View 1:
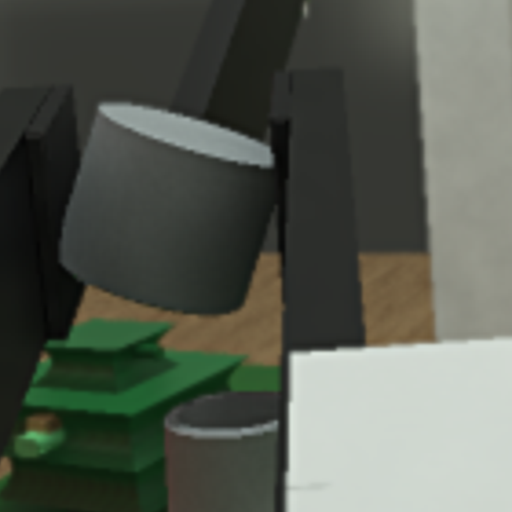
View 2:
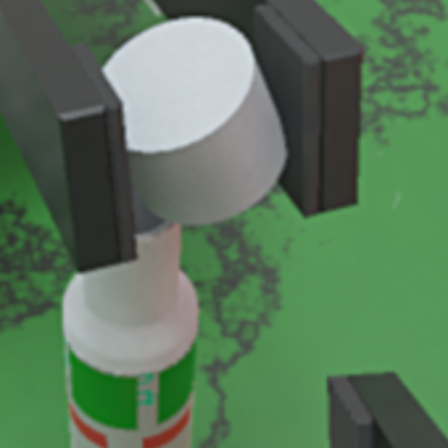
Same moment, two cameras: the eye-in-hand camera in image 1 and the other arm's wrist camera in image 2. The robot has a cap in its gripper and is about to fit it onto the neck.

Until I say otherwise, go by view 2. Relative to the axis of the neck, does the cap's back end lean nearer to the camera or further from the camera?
nearer

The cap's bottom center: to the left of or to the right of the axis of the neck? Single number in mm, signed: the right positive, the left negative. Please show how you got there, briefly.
Bottom at [210, 161], neck at [130, 202]
Gap along the axis ≈ 12.4 mm
Pushed straight on, it lands at [206, 223]
Its miss has a component of 77.0 px to the right
Scale that way ≈ 7.14 px/mm
Offset = 77.0 / 7.14 = 10.8 mm
Answer: +10.8

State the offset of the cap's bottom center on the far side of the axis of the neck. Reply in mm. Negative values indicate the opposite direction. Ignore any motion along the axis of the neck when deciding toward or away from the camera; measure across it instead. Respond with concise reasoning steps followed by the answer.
View 2: bottom at [210, 161], neck at [130, 202]
View 1: bottom at [150, 278], neck at [236, 410]
Let g be the gap along the axis, d the offset away from view 2's camera, and s the offset to the right in view 2
s ≈ 10.8 mm
In view 2 it looks 5.5 mm out along the axis: 0.67 g + 0.74 d - 0.03 s = 5.5
In view 1 it looks 14.1 mm out along the axis: 0.96 g - 0.25 d + 0.12 s = 14.1
Solving: g = 12.5 mm, d = -3.4 mm
Answer: -3.4

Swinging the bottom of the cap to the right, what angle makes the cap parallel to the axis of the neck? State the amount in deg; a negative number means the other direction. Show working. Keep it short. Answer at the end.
Bottom at [210, 161]
10 mm back along its center line: [186, 113]
If it were straight, that would be at [214, 105]
The difference has a component of 27.4 px to the left
At about 7.96 px/mm, that's 27.4 / 7.96 = 3.4 mm
Its back end leans asin(3.4 / 10) = 20° that way, so its bottom points to the right
Answer: -20
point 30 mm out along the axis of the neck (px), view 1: [219, 111]
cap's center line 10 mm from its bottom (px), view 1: [177, 187]
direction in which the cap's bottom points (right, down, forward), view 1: [-0.29, 0.96, -0.01]
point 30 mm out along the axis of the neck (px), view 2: [129, 38]
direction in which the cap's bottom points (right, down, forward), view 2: [0.33, 0.53, 0.78]
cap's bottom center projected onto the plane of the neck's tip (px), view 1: [156, 397]
